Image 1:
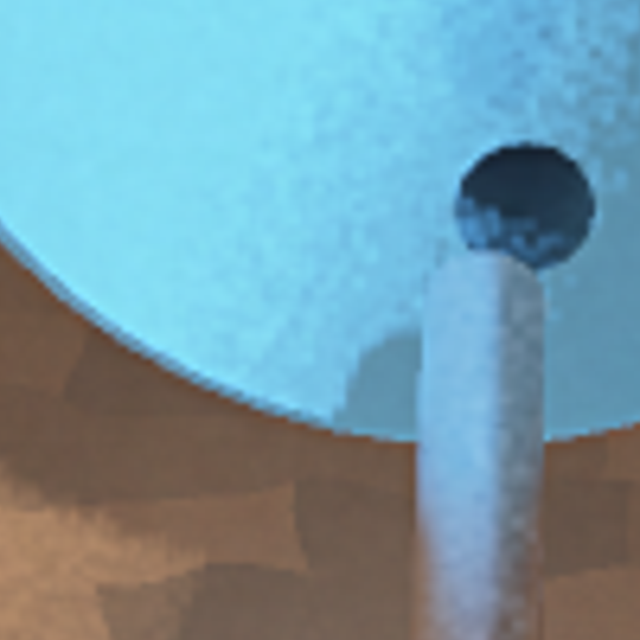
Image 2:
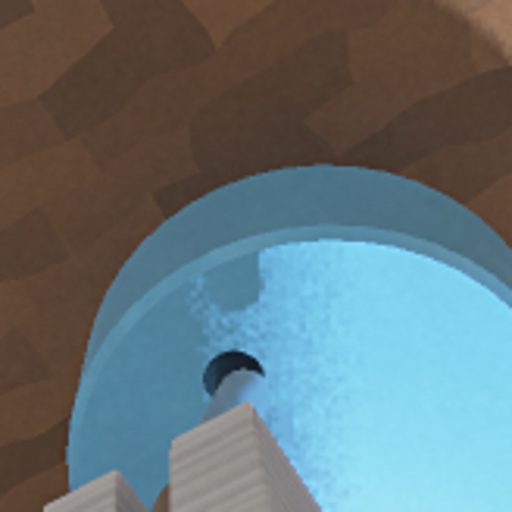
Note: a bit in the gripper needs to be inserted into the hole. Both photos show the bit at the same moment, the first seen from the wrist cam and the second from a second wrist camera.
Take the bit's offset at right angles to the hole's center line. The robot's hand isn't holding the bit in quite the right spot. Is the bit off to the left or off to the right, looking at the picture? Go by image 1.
It's off to the left.

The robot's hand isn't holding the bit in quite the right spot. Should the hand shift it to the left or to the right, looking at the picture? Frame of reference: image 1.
It should shift it to the right.

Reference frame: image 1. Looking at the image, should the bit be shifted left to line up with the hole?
No

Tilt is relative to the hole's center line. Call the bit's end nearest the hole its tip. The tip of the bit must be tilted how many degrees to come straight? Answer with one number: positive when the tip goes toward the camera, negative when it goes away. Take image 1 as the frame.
-14.1°

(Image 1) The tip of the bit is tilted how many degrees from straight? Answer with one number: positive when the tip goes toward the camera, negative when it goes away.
+14.1°

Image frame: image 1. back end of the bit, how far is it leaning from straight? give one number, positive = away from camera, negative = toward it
+14.1°

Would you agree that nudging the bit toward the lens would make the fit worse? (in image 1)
No

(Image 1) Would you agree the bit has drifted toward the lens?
No

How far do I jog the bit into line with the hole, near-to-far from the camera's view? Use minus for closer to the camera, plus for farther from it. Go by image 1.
-1 mm
